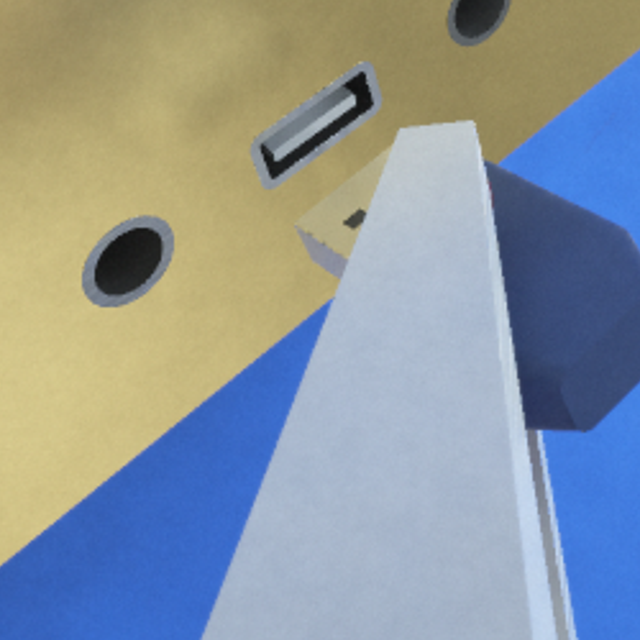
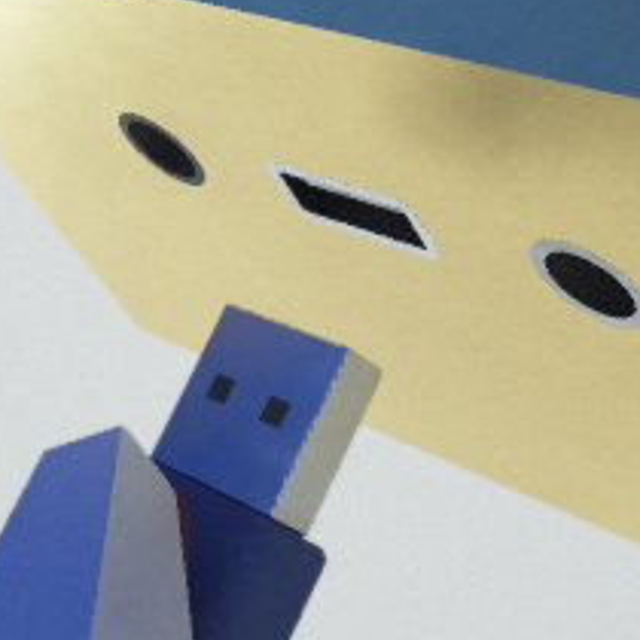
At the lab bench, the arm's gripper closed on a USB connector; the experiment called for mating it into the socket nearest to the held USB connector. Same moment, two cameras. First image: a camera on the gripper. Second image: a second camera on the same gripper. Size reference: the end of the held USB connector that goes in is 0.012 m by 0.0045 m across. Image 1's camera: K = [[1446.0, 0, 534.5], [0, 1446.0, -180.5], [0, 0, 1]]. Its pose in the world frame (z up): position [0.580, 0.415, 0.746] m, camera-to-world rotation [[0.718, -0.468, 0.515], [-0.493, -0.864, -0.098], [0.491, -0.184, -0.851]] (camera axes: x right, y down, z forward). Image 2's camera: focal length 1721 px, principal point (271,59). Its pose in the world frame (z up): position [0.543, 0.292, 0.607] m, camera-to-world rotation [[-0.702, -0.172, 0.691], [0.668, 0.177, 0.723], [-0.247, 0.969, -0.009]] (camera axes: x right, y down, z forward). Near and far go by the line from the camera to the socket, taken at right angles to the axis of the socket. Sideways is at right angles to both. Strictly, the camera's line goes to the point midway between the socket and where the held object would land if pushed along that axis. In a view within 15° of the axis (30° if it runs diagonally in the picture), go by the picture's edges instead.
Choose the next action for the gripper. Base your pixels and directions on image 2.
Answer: Swing the USB connector's tail end 10 degrees to the left and 10 degrees toward the viewer, pivoting on its leading end. Shift the USB connector 2.5 mm to the left and 2.2 mm away from the viewer. Then push it straight in.
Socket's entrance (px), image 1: (318,124)
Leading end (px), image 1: (355,198)
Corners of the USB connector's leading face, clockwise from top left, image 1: (291,222), (398,137), (416,176), (311,261)
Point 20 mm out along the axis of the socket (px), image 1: (454,231)
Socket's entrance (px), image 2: (351,209)
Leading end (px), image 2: (304,335)
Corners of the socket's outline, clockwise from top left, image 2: (276,169), (403,208), (429,250), (303,210)
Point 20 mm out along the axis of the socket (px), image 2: (187,434)
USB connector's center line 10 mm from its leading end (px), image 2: (238,470)
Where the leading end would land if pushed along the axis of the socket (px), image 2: (386,220)
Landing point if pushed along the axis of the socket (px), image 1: (289,144)
